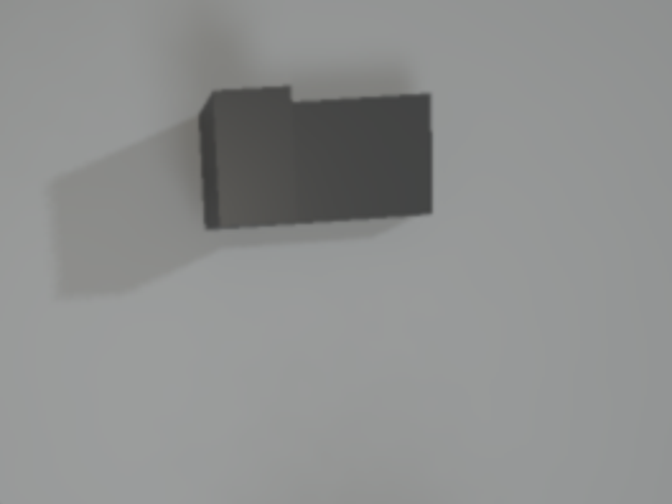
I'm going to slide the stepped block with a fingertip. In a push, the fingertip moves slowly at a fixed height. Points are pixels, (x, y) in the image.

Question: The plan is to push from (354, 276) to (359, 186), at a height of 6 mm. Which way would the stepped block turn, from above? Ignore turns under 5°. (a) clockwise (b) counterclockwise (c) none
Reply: b
